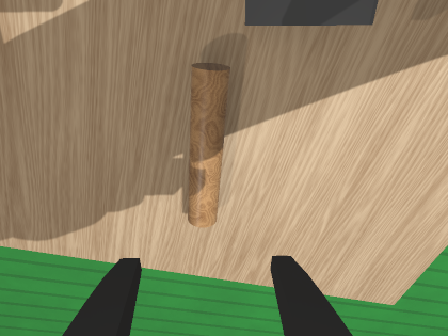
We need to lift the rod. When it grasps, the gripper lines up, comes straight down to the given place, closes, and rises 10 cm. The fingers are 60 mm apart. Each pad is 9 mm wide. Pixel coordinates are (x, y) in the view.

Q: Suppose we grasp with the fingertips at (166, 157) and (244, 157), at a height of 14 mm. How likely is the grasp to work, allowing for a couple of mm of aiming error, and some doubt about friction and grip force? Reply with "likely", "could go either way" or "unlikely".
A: likely
